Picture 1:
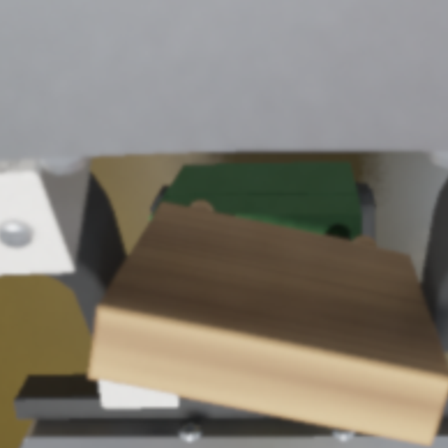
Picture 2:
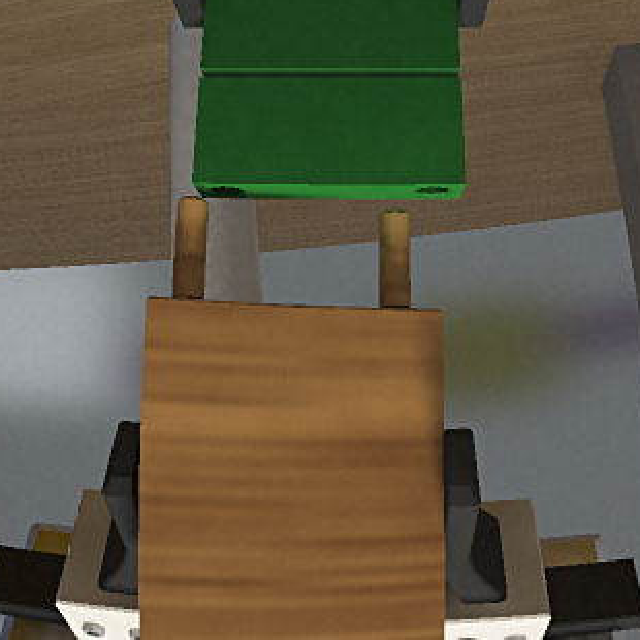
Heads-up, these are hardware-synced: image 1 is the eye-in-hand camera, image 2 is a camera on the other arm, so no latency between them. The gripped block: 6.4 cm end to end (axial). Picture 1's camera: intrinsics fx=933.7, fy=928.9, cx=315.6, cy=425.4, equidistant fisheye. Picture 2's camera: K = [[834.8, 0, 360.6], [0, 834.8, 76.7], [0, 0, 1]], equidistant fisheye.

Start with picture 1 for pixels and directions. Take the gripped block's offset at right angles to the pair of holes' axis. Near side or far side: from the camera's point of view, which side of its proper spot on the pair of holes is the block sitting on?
Near side
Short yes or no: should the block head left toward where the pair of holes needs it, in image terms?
Yes
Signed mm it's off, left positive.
-5 mm
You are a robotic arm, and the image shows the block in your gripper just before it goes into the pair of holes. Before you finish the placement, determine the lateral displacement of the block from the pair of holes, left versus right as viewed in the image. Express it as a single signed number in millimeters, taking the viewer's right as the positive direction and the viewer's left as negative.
+5 mm
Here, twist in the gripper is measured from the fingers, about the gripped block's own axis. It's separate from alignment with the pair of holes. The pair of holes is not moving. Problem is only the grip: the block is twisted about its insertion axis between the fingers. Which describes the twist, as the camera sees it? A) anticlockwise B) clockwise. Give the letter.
B
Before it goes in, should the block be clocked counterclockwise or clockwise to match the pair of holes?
counterclockwise
